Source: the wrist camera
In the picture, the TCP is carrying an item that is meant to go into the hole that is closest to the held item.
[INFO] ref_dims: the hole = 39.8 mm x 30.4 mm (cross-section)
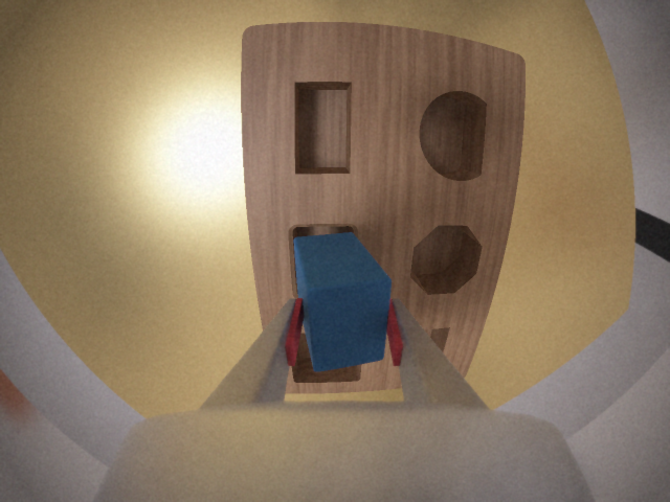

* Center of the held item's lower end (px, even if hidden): (325, 270)
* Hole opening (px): (323, 264)
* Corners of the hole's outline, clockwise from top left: (291, 228), (354, 227), (352, 296), (296, 297)
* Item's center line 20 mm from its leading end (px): (334, 292)
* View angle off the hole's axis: 26.0°
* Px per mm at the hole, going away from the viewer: 1.8
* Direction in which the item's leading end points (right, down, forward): [-0.25, -0.39, 0.89]
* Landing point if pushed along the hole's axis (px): (324, 260)
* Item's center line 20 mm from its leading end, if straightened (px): (325, 292)
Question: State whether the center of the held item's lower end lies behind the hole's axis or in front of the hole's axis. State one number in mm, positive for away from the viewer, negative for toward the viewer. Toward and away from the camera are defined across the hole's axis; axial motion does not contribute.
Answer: -2.1
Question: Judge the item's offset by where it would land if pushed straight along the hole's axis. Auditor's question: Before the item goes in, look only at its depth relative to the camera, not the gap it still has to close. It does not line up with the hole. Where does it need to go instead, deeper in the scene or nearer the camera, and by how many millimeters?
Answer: Deeper in the scene, 2.1 mm
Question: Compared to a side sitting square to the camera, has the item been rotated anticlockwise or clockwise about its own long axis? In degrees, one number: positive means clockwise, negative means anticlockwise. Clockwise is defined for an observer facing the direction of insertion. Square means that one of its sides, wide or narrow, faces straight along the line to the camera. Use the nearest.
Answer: 18.6
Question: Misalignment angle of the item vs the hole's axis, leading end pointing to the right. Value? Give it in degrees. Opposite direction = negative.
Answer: -10.0
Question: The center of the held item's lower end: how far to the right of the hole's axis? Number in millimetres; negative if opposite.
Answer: 0.5
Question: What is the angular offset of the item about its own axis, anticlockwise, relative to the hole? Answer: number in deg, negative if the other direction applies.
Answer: 0.7
